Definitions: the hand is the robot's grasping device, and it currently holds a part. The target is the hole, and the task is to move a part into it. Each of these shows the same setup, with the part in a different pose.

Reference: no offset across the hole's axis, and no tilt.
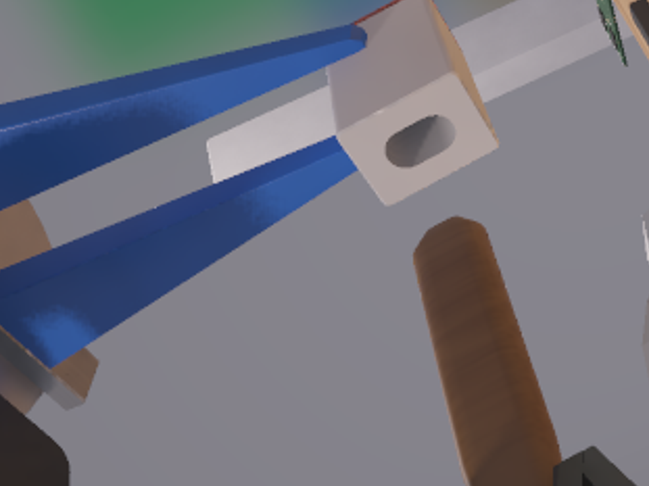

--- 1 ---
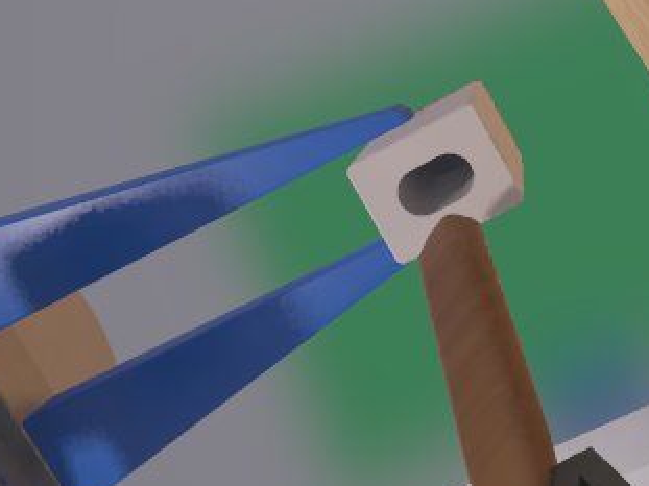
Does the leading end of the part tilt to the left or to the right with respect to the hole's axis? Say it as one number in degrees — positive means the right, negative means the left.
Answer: -13
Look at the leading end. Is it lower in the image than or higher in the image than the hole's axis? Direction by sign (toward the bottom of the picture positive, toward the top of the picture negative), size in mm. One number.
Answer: 5.4
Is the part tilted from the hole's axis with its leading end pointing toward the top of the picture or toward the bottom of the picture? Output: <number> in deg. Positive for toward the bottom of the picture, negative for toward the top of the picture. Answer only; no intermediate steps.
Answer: -22

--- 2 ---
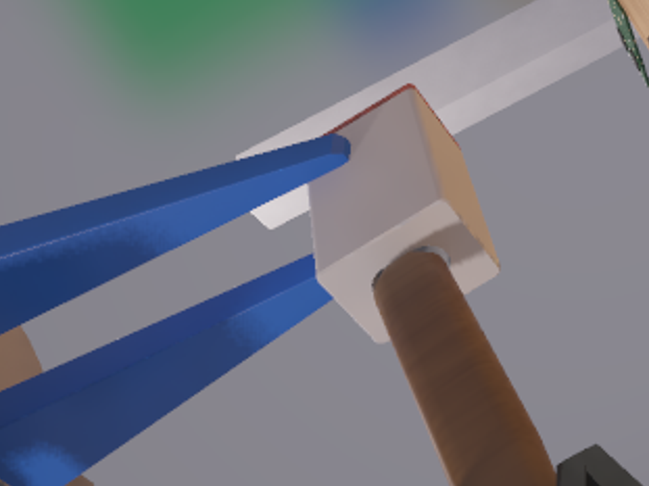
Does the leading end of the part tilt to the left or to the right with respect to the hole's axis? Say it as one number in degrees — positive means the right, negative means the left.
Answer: -7
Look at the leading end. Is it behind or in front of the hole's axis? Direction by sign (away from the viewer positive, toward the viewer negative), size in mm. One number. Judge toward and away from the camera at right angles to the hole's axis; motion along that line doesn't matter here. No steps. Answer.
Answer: -2.3
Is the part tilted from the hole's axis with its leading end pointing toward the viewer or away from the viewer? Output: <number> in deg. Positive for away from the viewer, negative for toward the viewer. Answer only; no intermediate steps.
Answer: 5
